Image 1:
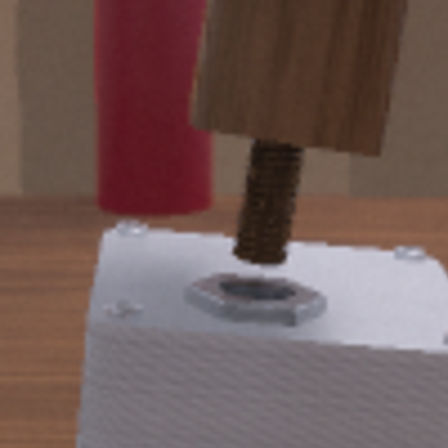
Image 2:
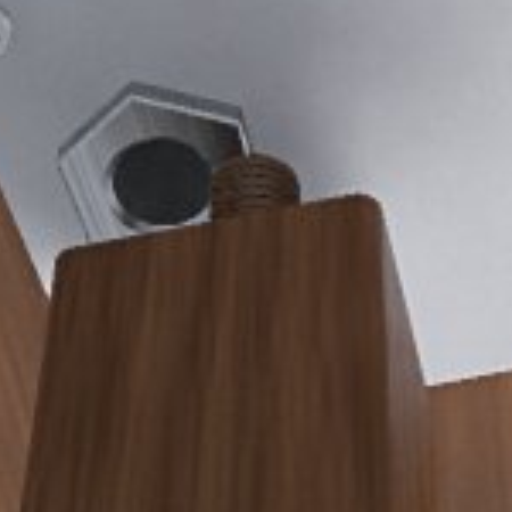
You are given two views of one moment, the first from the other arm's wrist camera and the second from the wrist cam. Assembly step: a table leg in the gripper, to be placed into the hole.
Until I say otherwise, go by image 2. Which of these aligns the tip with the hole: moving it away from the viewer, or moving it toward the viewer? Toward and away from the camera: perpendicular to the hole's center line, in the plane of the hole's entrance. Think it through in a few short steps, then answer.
Image 2: tip at (255, 188), hole at (163, 188)
Image 1: tip at (258, 258), hole at (256, 289)
Let g be the gap along the axis, d the offset away from image 2's camera, and s the offset to the right in image 2
s ≈ 10.1 mm
In image 2 it looks -0.7 mm out along the axis: 0.57 g + 0.82 d - 0.04 s = -0.7
In image 1 it looks 5.4 mm out along the axis: 0.97 g - 0.05 d + 0.23 s = 5.4
Solving: g = 3.0 mm, d = -2.5 mm
Answer: away

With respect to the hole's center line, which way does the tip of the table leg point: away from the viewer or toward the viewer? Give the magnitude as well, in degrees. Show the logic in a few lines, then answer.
Tip at (255, 188)
30 mm back along its center line: (250, 386)
If it were straight, that would be at (257, 370)
The difference has a component of 17.7 px away from the viewer
At about 7.89 px/mm, that's 17.7 / 7.89 = 2.2 mm
Its back end leans asin(2.2 / 30) = 4° that way, so its tip points toward the viewer
Answer: 4° toward

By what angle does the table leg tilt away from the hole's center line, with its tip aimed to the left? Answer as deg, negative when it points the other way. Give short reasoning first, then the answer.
Tip at (255, 188)
30 mm back along its center line: (250, 386)
If it were straight, that would be at (257, 370)
The difference has a component of 6.8 px to the left
At about 10.38 px/mm, that's 6.8 / 10.38 = 0.7 mm
Its back end leans asin(0.7 / 30) = 1° that way, so its tip points to the right
Answer: -1

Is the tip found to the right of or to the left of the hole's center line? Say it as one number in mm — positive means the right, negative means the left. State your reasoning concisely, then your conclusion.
Tip at (255, 188), hole at (163, 188)
Gap along the axis ≈ 3.0 mm
Pushed straight in, it lands at (255, 172)
Its miss has a component of 92.1 px to the right
Scale that way ≈ 9.1 px/mm
Offset = 92.1 / 9.1 = 10.1 mm
Answer: 10.1
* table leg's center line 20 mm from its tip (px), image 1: (278, 146)
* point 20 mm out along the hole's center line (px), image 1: (268, 172)
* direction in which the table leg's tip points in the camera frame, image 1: [-0.17, 0.97, 0.16]
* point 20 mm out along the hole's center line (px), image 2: (156, 302)
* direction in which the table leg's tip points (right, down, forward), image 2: [0.02, -0.78, 0.63]
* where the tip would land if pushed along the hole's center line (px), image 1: (256, 275)
